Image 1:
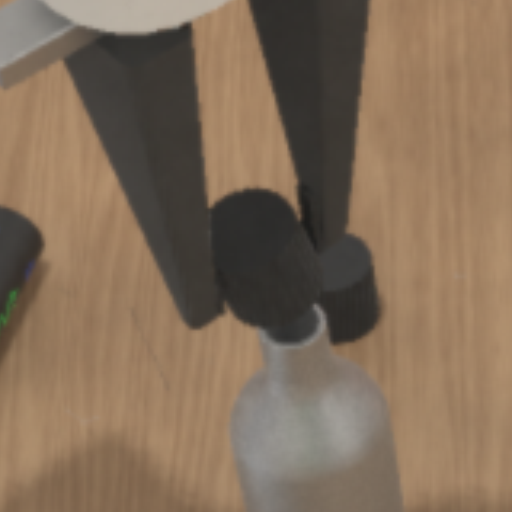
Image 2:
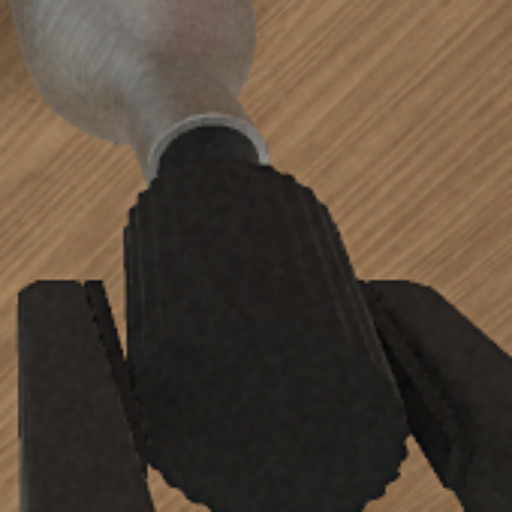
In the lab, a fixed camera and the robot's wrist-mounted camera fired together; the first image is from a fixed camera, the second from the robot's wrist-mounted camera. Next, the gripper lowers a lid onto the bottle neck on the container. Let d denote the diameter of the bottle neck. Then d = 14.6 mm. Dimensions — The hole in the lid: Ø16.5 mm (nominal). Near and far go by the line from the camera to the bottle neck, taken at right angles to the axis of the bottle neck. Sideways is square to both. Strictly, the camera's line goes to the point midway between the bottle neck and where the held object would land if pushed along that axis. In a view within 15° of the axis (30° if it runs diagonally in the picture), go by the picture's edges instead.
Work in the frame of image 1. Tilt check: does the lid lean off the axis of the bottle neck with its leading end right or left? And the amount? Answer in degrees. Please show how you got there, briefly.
Leading end at (275, 286)
20 mm back along its center line: (245, 230)
If it were straight, that would be at (262, 218)
The difference has a component of 18.4 px left
At about 4.99 px/mm, that's 18.4 / 4.99 = 3.7 mm
Its rear end leans asin(3.7 / 20) = 11° that way, so its leading end points right
So: Right, 11°
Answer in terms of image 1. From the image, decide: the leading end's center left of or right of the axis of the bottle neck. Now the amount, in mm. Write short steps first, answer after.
Leading end at (275, 286), bottle neck at (291, 322)
Gap along the axis ≈ 12.8 mm
Pushed straight on, it lands at (282, 327)
Its miss has a component of 8.9 px left
Scale that way ≈ 4.77 px/mm
Offset = 8.9 / 4.77 = 1.9 mm
So: Left, 1.9 mm
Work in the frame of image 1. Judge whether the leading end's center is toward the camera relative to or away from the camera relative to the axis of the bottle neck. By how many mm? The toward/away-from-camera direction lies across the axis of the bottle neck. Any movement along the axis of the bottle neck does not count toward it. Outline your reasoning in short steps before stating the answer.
Image 1: leading end at (275, 286), bottle neck at (291, 322)
Image 2: leading end at (229, 247), bottle neck at (208, 169)
Let g be the gap along the axis, d the offset away from image 1's camera, and s the offset to the right in image 1
s ≈ -1.9 mm
In image 1 it looks 8.0 mm out along the axis: 0.68 g + 0.73 d = 8.0
In image 2 it looks 7.4 mm out along the axis: 0.64 g - 0.4 d + 0.65 s = 7.4
Solving: g = 12.9 mm, d = -1.0 mm
So: Toward, 1.0 mm
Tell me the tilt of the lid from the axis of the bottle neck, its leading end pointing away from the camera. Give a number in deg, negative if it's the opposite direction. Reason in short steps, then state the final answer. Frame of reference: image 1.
Leading end at (275, 286)
20 mm back along its center line: (245, 230)
If it were straight, that would be at (262, 218)
The difference has a component of 7.3 px toward the camera
At about 3.51 px/mm, that's 7.3 / 3.51 = 2.1 mm
Its rear end leans asin(2.1 / 20) = 6° that way, so its leading end points away from the camera
So: +6
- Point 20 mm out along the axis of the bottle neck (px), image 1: (278, 257)
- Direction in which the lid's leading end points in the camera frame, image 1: [0.19, 0.53, 0.83]
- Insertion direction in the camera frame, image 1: [0.03, 0.65, 0.76]
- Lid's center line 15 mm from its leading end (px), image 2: (253, 369)
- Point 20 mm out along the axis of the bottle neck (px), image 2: (278, 302)
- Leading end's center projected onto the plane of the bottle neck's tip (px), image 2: (190, 169)
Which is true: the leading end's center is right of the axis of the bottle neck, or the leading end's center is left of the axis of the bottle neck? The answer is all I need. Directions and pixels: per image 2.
Left
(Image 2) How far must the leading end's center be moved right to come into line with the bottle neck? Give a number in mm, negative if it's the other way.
+1.8
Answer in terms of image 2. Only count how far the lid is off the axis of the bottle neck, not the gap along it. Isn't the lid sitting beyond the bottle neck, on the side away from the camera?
No
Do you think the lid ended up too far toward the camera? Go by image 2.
Yes
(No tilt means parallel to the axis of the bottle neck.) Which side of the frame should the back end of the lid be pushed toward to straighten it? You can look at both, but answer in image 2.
Right
